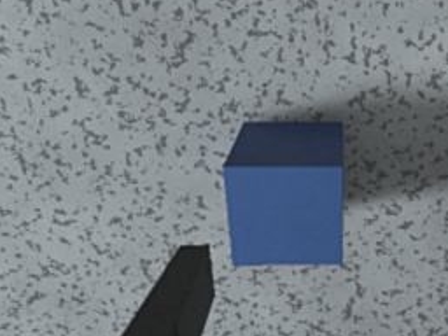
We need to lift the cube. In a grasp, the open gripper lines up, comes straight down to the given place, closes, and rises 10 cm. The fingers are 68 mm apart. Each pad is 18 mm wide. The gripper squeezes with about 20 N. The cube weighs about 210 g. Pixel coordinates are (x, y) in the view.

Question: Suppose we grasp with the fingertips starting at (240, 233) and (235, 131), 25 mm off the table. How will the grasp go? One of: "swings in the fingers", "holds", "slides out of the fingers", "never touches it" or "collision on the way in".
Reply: holds
